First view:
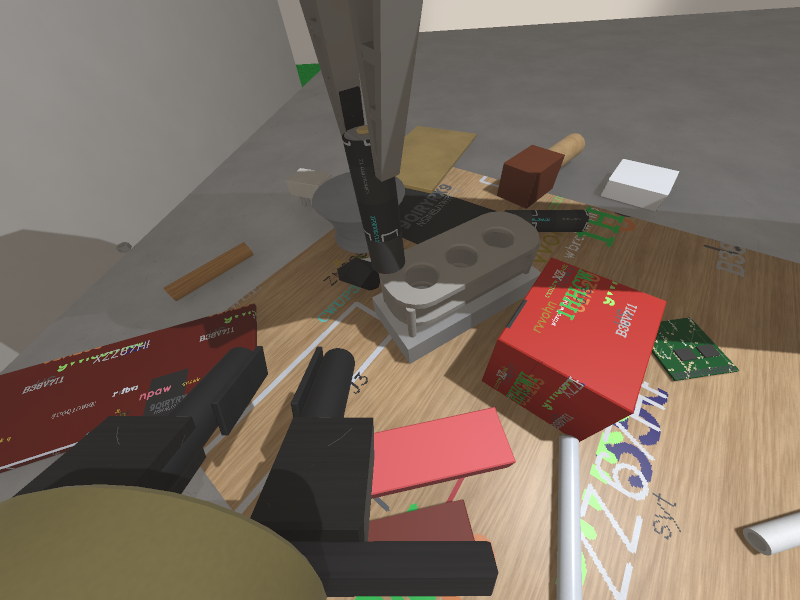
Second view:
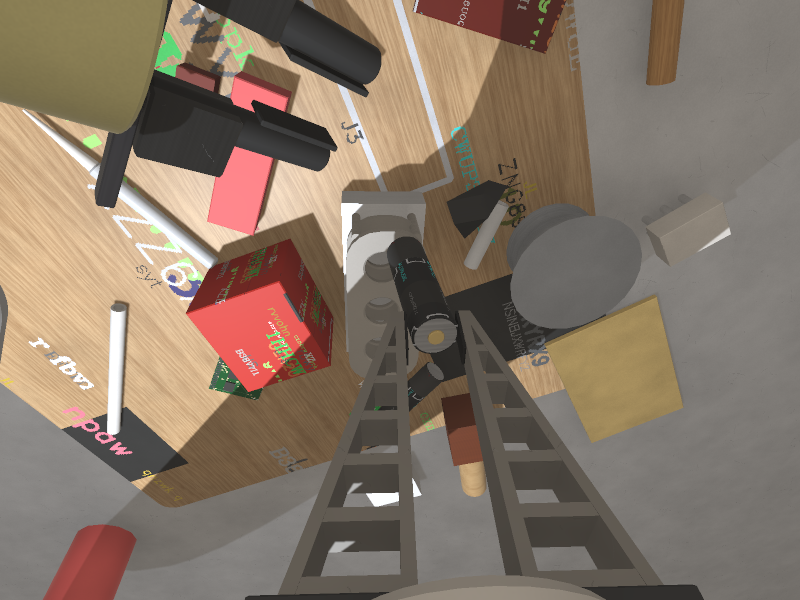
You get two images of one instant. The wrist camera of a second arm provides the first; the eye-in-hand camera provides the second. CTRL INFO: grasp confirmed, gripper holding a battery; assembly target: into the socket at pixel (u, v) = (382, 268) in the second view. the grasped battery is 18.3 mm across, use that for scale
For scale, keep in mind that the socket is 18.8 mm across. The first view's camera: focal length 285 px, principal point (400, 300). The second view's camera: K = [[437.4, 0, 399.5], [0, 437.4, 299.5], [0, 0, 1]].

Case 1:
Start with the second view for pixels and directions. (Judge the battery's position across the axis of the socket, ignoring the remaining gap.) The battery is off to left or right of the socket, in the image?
Right
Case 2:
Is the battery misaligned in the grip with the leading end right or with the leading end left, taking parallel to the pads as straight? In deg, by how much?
8 degrees left
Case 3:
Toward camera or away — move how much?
12.7 mm away from the camera.
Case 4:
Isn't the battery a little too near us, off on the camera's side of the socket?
Yes
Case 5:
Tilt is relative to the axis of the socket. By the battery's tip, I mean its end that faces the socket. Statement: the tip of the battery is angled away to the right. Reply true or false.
false
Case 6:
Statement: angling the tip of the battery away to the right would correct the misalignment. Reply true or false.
true
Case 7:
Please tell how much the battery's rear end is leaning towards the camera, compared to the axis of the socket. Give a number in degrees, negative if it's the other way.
-1
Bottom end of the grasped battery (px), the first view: (388, 263)
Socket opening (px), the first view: (421, 275)
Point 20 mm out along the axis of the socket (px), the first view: (421, 248)
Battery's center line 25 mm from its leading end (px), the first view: (381, 223)
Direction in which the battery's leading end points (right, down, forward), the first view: [0.11, 0.67, 0.73]
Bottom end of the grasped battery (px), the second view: (404, 252)
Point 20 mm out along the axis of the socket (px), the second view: (385, 289)
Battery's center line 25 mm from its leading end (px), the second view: (414, 279)
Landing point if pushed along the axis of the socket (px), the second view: (403, 243)
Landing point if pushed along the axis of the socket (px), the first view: (390, 274)
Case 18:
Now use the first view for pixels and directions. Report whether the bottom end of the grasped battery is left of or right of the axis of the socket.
Left
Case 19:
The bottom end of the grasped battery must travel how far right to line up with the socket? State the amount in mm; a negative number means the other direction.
17.6
